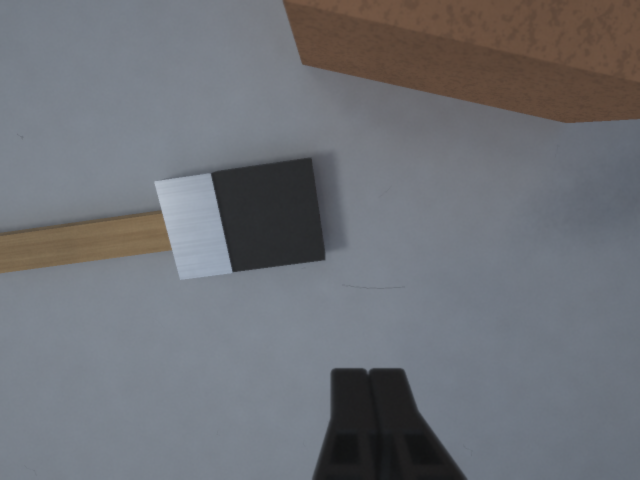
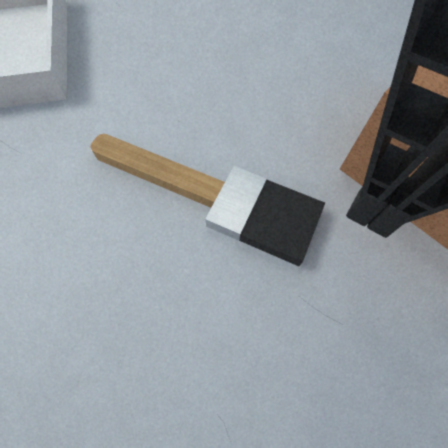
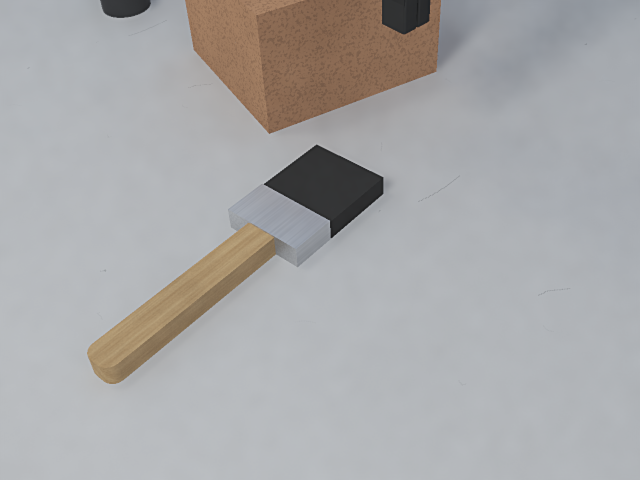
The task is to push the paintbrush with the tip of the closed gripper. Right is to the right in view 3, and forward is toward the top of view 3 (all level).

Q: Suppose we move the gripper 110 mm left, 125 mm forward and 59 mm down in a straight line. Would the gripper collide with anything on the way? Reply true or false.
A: true
